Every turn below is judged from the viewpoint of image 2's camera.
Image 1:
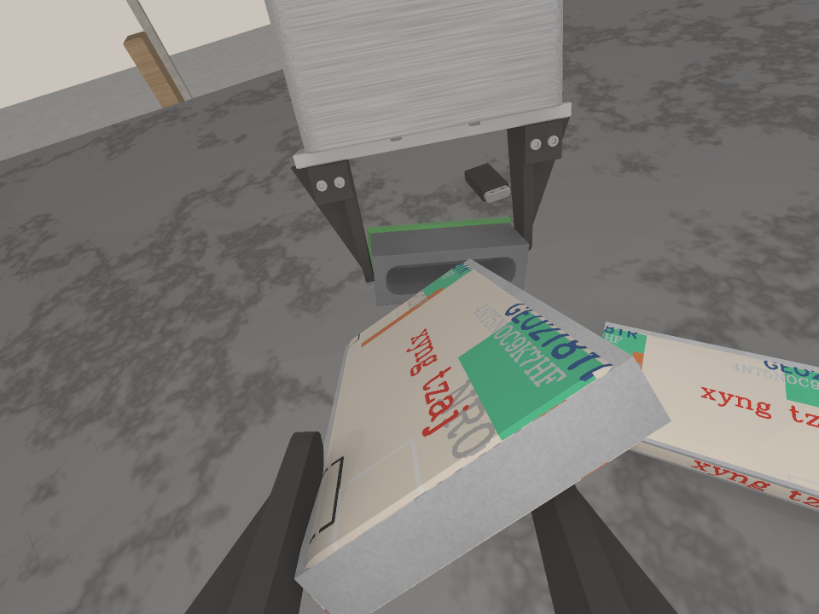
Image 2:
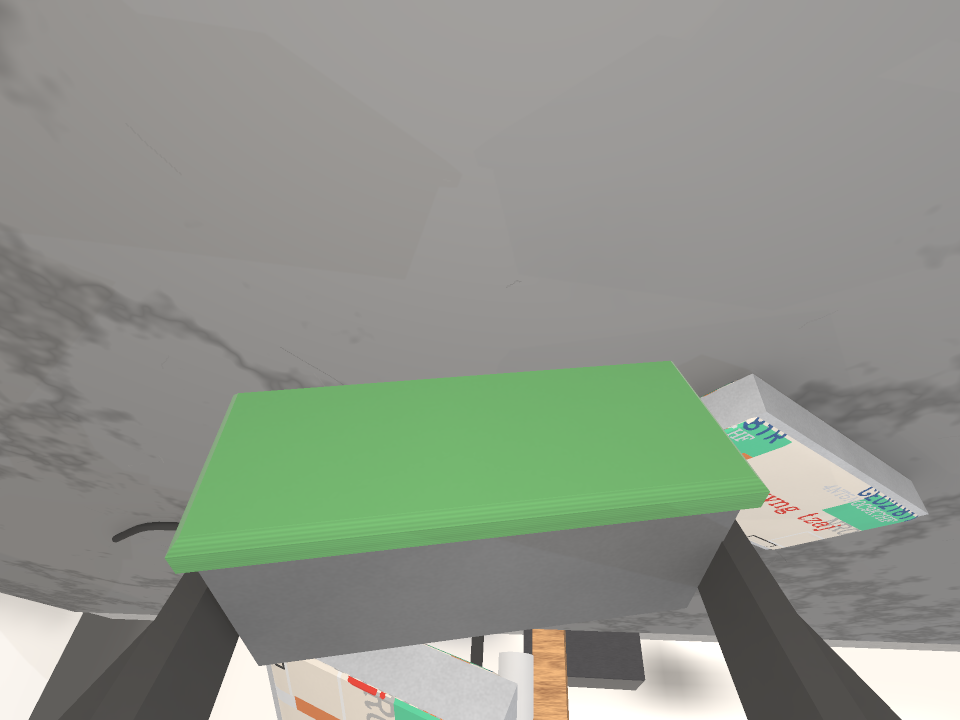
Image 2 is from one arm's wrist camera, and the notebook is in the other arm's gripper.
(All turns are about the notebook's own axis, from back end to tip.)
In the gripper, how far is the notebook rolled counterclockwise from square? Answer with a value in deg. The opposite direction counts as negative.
-33.5
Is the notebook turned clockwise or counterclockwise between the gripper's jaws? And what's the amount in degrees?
Clockwise, 33.5 degrees
